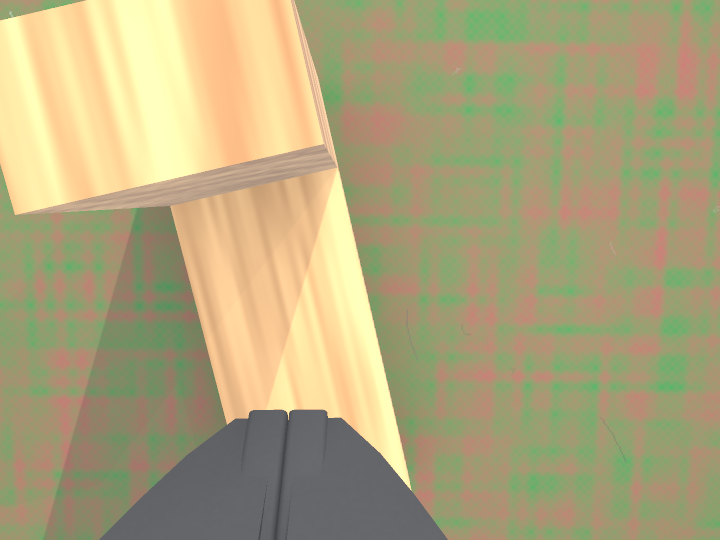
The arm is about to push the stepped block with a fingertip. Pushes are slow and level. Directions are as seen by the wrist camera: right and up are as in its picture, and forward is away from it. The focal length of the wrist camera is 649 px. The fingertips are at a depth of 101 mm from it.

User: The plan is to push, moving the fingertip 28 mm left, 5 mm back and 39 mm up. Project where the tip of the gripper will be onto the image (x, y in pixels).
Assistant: (97, 185)

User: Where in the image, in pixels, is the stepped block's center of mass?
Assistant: (253, 226)

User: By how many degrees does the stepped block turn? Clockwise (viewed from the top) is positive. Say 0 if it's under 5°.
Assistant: 14
